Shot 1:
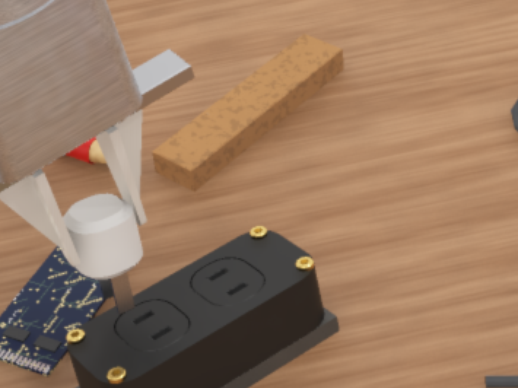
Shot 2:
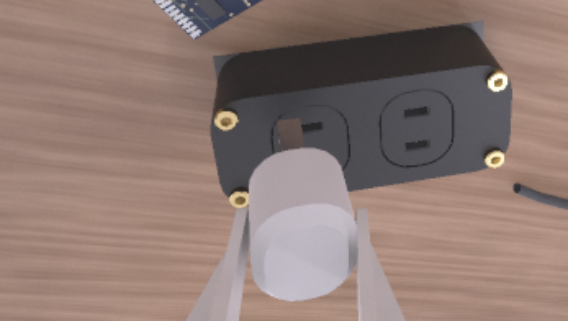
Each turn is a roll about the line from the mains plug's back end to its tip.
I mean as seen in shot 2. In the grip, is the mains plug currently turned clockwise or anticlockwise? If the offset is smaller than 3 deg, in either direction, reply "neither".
neither
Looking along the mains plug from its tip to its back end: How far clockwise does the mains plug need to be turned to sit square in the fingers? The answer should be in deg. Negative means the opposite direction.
-1
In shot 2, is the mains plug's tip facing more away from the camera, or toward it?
Away
